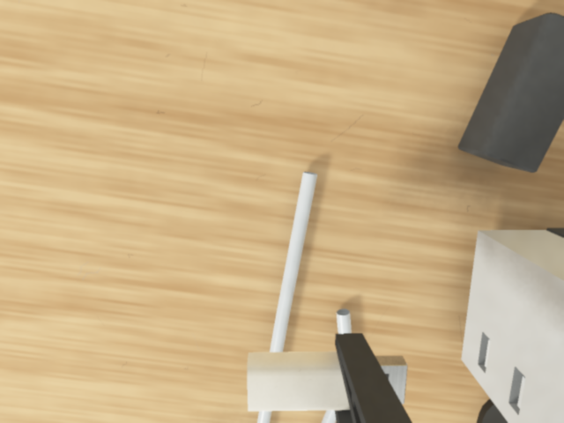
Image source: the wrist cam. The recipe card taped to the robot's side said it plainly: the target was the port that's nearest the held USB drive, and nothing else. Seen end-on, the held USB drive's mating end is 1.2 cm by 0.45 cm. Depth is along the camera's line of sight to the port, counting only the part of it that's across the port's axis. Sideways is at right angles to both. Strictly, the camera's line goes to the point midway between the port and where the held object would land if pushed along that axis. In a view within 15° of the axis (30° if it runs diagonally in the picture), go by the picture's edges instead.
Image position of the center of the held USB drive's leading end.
[403, 379]
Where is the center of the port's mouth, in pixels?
[516, 390]
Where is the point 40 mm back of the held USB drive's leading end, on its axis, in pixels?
[254, 381]
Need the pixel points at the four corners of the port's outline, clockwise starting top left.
[514, 365], [525, 377], [518, 415], [508, 402]
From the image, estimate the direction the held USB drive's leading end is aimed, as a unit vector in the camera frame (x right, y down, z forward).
[1.00, -0.01, 0.01]
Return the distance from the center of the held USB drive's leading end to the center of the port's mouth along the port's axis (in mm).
32.6 mm
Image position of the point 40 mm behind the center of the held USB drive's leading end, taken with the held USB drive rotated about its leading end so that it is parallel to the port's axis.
[254, 381]
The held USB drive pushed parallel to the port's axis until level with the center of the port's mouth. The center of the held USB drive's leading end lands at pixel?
[524, 378]
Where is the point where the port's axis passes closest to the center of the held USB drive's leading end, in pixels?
[399, 392]
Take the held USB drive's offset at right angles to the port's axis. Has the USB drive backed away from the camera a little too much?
No
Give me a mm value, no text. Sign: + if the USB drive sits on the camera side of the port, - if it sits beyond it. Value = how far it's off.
5.2
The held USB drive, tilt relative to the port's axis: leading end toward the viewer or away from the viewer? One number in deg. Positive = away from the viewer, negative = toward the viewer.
0
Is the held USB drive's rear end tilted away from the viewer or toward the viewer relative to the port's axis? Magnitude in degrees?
0°
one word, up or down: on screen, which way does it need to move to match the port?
down
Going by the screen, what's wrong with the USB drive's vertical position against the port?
It's high
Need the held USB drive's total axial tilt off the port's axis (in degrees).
0°
